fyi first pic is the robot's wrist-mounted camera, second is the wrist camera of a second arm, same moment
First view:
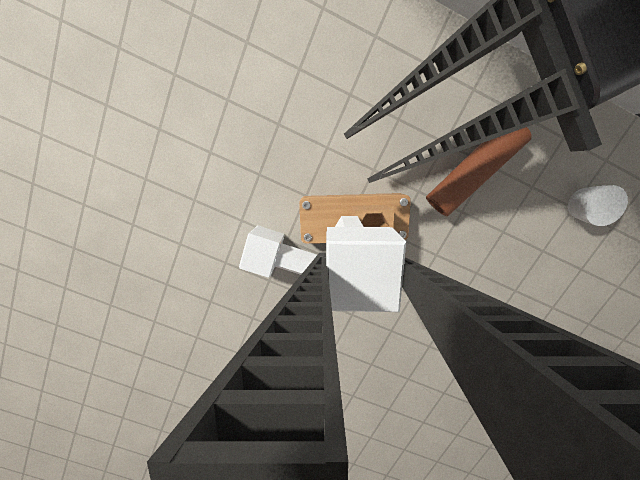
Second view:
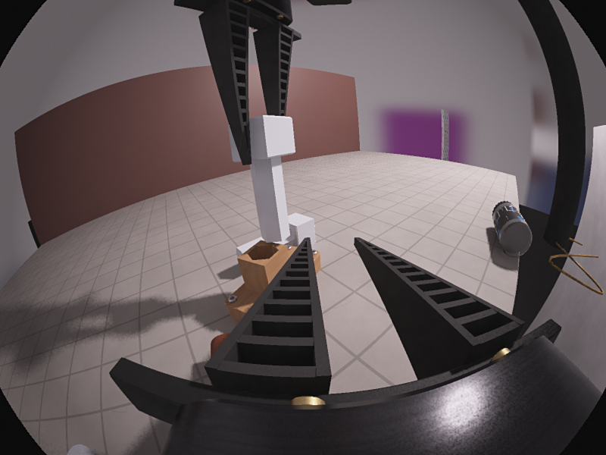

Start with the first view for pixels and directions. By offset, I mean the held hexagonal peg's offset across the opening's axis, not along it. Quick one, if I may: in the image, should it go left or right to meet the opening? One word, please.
right
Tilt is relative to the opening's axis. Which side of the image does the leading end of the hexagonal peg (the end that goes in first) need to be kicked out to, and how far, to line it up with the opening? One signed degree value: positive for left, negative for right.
1.9°
